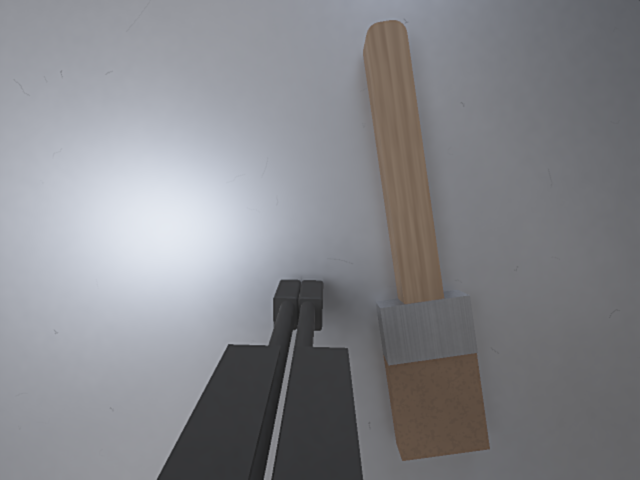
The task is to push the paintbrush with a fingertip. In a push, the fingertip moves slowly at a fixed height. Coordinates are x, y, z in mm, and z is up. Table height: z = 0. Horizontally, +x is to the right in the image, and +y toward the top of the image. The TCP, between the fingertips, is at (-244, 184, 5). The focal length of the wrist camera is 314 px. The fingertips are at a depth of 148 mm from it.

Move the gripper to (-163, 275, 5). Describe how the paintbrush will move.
It slides, and turns clockwise by about 25° (seen from above).
